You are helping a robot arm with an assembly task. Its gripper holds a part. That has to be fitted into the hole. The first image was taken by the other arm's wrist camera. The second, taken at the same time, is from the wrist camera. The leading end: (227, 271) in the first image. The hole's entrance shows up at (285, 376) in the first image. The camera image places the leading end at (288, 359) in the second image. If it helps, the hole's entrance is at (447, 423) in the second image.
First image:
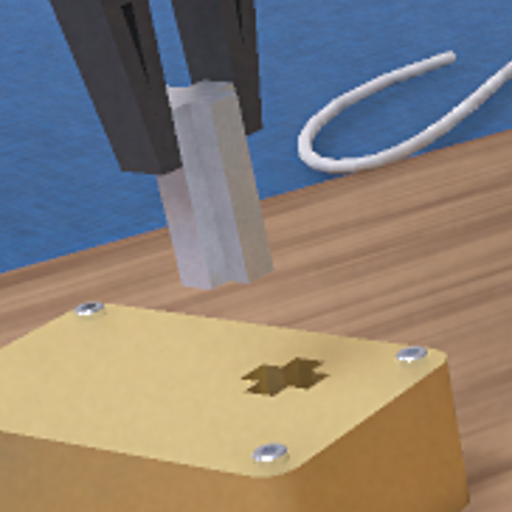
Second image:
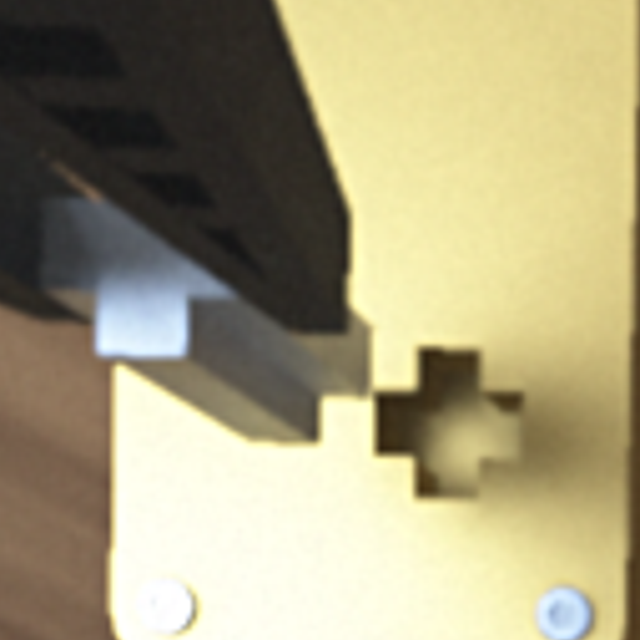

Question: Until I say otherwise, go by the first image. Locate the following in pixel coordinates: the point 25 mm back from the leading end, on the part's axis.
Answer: (190, 111)
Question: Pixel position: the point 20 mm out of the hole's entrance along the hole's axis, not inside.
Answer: (260, 260)
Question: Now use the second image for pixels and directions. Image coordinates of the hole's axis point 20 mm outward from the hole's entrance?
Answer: (384, 366)
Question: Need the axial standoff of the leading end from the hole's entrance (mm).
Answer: 20.9 mm
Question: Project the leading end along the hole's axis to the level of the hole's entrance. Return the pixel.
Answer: (366, 420)
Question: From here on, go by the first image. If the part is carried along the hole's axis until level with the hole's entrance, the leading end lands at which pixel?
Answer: (255, 395)
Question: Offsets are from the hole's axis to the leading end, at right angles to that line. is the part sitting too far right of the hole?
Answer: no
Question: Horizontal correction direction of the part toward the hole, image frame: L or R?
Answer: R
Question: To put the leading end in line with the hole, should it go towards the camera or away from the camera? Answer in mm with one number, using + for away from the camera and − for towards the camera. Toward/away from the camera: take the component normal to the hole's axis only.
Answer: 5.5
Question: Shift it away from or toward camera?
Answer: Away
